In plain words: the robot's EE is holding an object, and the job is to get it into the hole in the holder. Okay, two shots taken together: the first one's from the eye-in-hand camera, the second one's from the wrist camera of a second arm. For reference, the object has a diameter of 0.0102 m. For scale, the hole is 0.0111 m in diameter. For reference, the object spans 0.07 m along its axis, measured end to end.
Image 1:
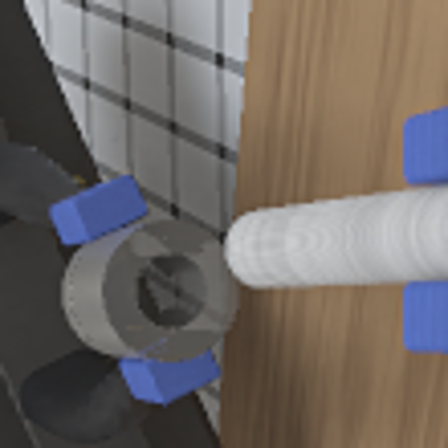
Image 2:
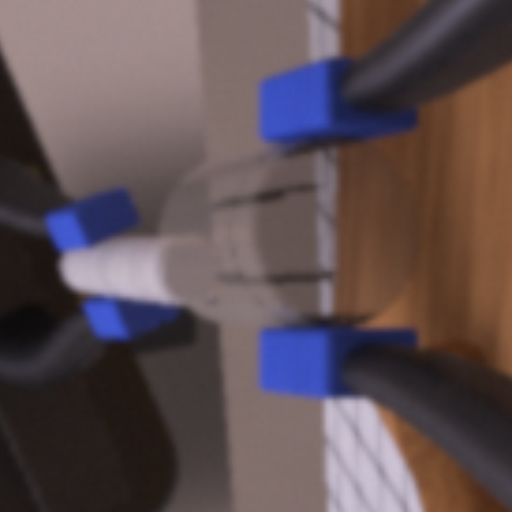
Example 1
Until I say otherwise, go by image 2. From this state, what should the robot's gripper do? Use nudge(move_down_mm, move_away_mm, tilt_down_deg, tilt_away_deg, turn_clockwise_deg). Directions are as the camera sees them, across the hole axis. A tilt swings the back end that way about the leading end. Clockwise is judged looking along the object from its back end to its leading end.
nudge(-3.6, -5.2, 2, -5, 0)
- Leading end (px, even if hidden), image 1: (258, 249)
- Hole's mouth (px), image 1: (171, 291)
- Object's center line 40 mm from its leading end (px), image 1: (412, 236)
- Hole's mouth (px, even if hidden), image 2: (236, 240)
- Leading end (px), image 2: (192, 271)
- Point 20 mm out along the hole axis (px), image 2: (178, 246)
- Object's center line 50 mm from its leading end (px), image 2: (111, 266)
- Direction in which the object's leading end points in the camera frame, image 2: [0.34, 0.04, -0.94]
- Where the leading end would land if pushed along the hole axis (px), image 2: (275, 266)
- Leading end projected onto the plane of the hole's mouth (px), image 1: (195, 256)
